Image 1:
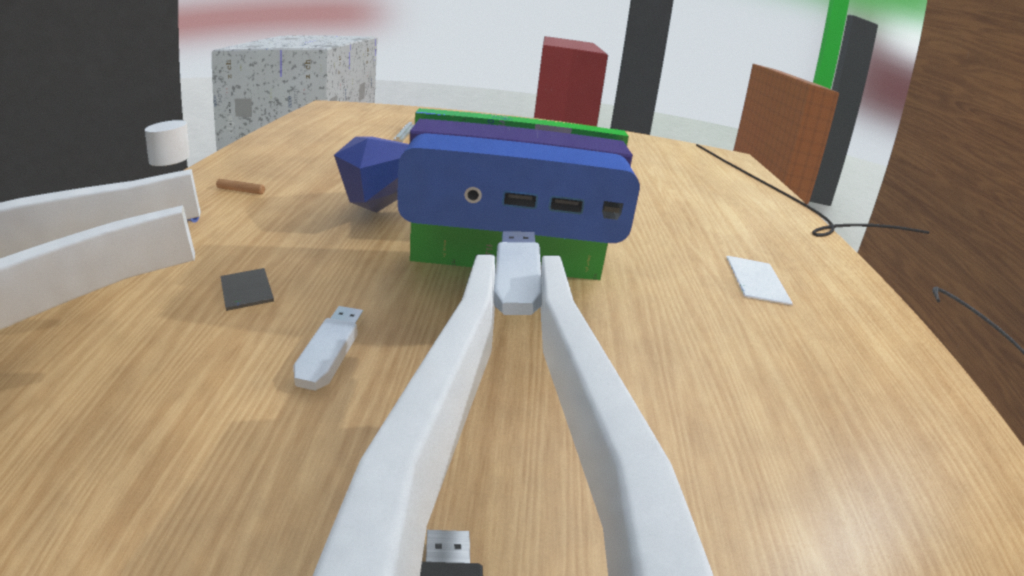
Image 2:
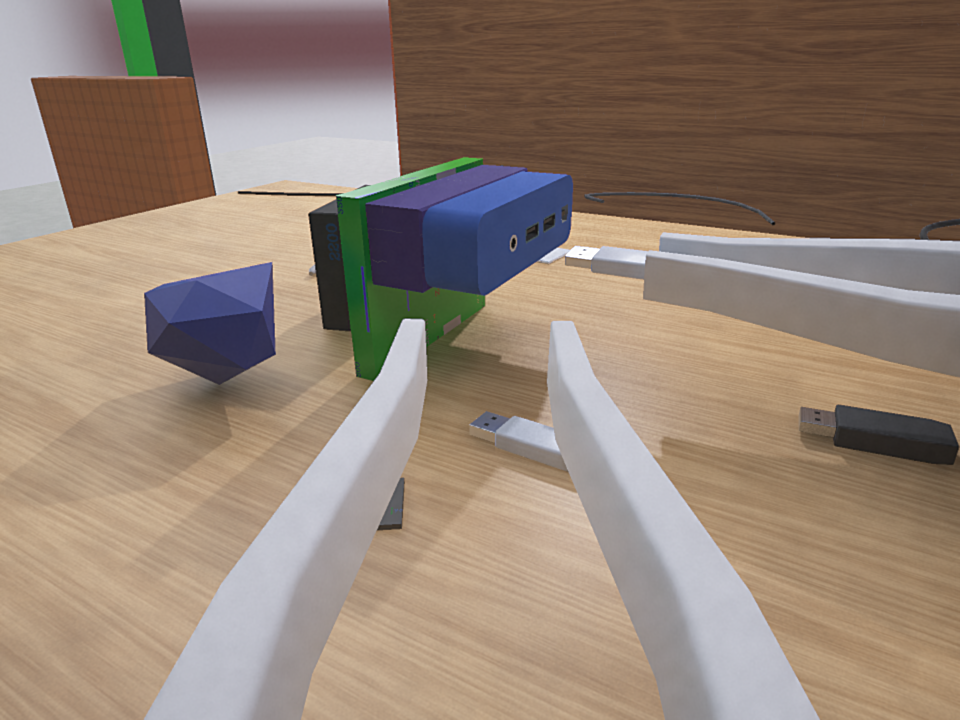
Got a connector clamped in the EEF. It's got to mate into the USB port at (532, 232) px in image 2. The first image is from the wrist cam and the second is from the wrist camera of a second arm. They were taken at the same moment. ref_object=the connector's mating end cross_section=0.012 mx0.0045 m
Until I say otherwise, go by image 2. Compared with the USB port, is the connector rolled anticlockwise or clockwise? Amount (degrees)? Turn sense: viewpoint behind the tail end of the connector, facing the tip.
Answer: Anticlockwise, 6 degrees
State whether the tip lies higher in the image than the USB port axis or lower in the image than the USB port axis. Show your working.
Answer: Tip at [570, 255], USB port at [532, 232]
Gap along the axis ≈ 17.6 mm
Pushed straight in, it lands at [532, 250]
Its miss has a component of 18.4 px toward the bottom of the picture
Scale that way ≈ 2.33 px/mm
Offset = 18.4 / 2.33 = 7.9 mm
Answer: Lower
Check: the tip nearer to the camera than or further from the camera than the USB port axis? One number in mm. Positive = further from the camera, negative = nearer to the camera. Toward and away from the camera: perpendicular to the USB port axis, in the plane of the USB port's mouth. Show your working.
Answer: Image 2: tip at [570, 255], USB port at [532, 232]
Image 1: tip at [518, 236], USB port at [520, 199]
Let g be the gap along the axis, d the offset away from image 2's camera, and s the offset downward in image 2
s ≈ 7.9 mm
In image 2 it looks 17.3 mm out along the axis: 0.92 g + 0.39 d - 0.01 s = 17.3
In image 1 it looks -0.5 mm across the axis (right is positive): 0.92 d - 0.39 s = -0.5
Solving: g = 17.7 mm, d = 2.8 mm
Answer: 2.8
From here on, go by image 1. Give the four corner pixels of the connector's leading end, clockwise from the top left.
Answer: [502, 231], [534, 231], [534, 242], [502, 242]
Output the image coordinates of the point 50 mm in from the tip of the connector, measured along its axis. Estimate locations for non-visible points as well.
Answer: [517, 306]
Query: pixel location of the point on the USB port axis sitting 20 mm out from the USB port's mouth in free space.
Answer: [519, 218]
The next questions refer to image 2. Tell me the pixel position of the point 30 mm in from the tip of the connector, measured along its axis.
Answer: [639, 264]
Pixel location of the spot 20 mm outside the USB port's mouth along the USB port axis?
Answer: [575, 237]
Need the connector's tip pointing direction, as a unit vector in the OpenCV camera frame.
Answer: [-0.88, -0.19, 0.43]
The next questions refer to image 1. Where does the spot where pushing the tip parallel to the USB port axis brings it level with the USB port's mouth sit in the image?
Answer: [518, 219]
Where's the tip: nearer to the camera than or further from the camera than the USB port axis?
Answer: Further
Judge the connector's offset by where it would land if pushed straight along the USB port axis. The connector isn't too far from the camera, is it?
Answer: Yes, it is.
